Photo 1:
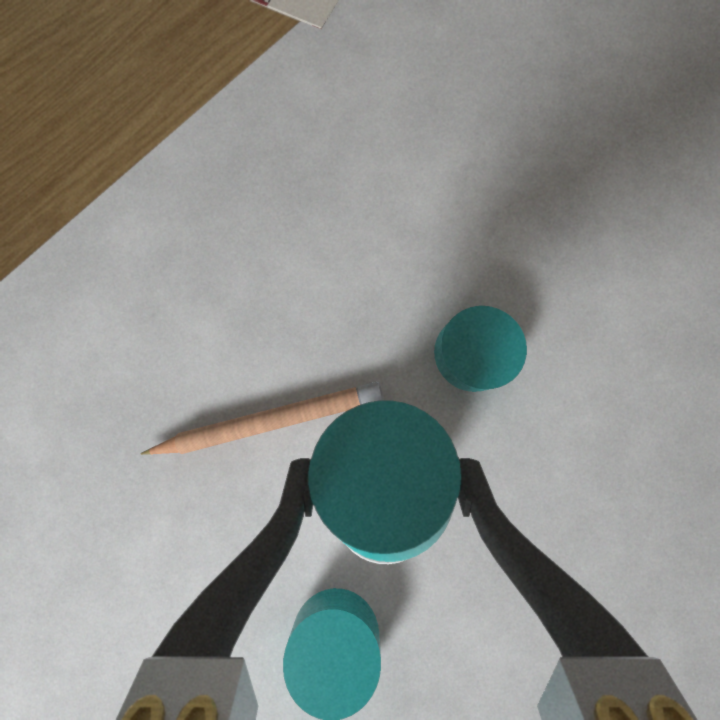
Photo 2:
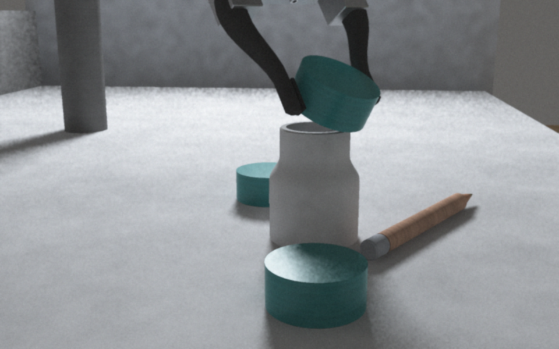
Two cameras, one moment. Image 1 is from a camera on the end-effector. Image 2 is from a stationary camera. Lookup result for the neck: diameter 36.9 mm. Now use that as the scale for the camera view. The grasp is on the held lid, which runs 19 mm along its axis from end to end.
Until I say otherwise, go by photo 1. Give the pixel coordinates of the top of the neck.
(385, 507)
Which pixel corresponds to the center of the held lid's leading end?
(387, 486)
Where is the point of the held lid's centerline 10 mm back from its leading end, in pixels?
(385, 477)
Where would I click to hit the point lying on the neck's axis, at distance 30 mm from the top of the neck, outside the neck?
(392, 537)
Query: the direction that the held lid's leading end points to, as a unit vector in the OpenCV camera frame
[0.12, 0.58, 0.81]
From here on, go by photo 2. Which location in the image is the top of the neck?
(315, 126)
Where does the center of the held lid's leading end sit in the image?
(326, 109)
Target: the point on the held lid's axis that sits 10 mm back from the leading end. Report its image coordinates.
(333, 92)
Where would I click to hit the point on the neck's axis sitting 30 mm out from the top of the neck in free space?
(315, 68)
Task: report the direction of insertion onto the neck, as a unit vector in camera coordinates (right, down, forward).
[0.00, 0.97, 0.25]
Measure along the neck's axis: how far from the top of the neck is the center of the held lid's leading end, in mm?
10 mm
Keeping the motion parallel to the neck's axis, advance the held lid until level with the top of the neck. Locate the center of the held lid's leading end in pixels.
(325, 129)
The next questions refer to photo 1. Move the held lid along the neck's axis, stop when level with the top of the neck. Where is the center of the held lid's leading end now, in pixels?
(385, 480)
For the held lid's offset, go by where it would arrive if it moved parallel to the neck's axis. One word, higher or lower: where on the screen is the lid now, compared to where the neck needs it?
higher
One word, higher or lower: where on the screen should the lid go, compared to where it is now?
lower
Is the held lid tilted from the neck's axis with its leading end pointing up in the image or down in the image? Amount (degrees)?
26 degrees down
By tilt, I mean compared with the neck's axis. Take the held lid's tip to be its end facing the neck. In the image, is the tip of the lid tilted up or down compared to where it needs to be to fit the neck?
down
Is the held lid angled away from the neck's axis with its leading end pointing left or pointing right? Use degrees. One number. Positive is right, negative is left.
7
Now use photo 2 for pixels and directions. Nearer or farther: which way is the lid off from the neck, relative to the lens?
Nearer
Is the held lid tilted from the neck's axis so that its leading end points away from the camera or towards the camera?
away
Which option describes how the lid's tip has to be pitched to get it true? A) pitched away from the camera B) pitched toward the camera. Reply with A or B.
B
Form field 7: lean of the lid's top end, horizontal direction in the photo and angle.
Right, 22°
